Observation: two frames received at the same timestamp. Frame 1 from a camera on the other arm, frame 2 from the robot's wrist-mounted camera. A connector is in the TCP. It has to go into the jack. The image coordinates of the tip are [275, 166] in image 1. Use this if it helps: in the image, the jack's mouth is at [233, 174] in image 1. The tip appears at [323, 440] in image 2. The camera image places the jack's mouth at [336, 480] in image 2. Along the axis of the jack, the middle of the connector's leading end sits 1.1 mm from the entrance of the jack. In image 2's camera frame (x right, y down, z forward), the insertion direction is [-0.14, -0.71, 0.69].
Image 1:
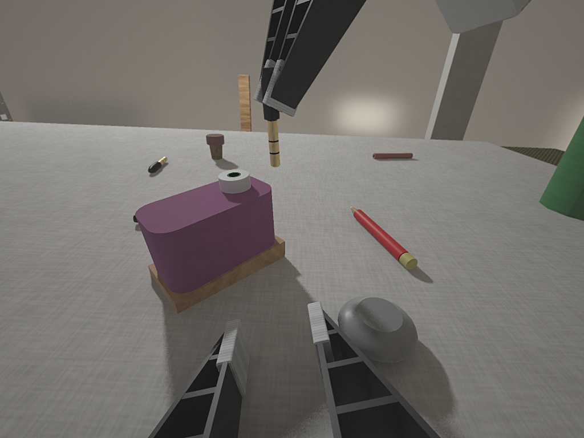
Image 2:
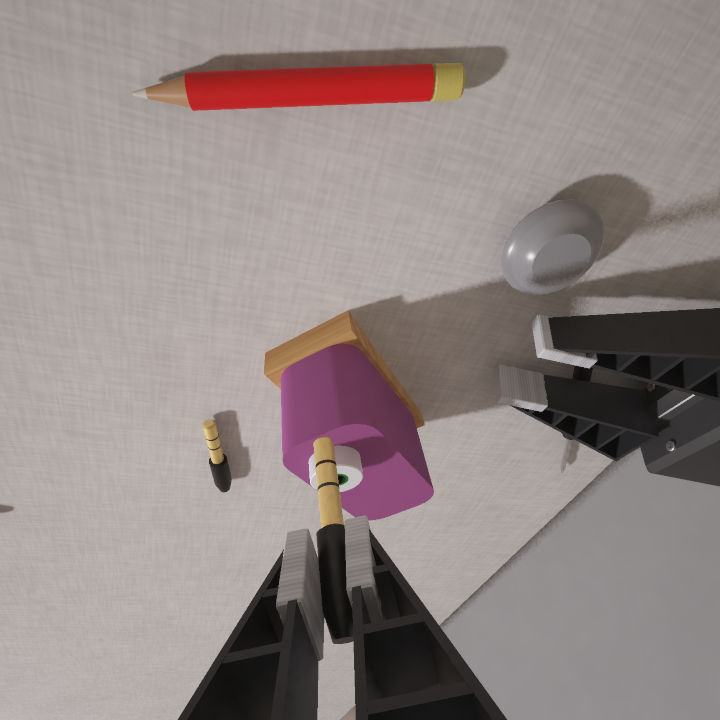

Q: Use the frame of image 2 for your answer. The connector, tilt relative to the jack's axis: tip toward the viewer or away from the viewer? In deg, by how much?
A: 1° toward

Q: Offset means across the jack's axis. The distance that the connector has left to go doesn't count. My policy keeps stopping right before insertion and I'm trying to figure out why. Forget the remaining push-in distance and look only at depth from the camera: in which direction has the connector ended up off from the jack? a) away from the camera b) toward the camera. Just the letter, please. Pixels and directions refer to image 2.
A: b

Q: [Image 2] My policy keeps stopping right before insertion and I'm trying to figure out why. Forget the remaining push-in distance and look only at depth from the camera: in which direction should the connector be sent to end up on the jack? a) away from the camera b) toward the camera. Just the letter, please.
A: a

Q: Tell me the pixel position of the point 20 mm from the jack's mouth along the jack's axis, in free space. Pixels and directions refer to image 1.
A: [229, 142]

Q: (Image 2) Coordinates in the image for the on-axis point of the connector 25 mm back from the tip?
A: [331, 514]

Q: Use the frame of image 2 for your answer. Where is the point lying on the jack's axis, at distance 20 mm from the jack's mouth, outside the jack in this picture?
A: [343, 532]

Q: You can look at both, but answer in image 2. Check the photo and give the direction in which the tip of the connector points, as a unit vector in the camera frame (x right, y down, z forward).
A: [-0.15, -0.72, 0.67]

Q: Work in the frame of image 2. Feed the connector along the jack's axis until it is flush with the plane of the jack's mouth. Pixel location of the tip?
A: [322, 437]

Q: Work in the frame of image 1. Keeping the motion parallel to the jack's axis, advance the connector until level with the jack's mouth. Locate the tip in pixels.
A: [275, 167]

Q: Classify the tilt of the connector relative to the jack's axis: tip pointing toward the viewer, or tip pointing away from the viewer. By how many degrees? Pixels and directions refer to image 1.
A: 1° away
